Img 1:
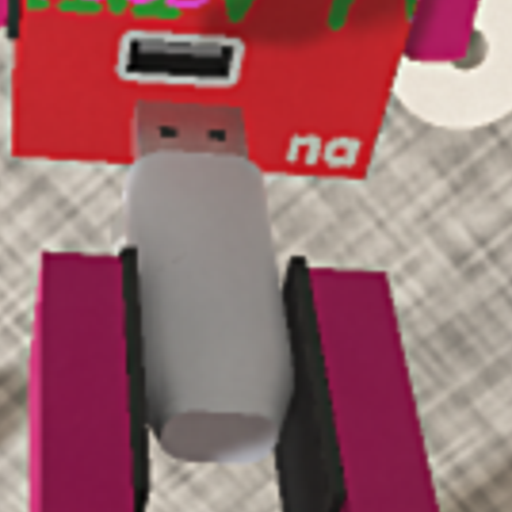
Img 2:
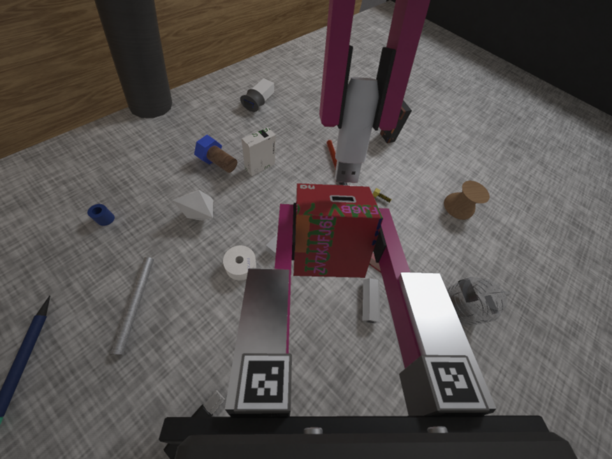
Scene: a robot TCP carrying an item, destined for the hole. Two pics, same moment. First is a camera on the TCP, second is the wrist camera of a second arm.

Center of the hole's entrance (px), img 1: (180, 59)
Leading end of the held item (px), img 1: (186, 118)
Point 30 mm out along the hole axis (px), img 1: (197, 228)
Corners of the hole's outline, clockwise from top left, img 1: (130, 38), (235, 45), (228, 79), (125, 72)
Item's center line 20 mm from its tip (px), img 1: (198, 236)
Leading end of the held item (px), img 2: (346, 180)
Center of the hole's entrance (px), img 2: (342, 198)
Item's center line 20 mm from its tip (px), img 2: (352, 143)
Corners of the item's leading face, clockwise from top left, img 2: (334, 178), (356, 179), (357, 183), (335, 182)
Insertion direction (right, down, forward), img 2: [-0.06, 0.79, 0.62]
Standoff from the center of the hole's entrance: 11.3 mm
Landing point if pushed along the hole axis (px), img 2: (342, 198)
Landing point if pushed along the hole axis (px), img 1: (180, 59)
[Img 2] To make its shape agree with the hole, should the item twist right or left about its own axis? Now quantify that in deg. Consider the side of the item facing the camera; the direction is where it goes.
0.0°
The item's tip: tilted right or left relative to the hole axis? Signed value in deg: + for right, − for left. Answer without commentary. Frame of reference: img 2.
0.0
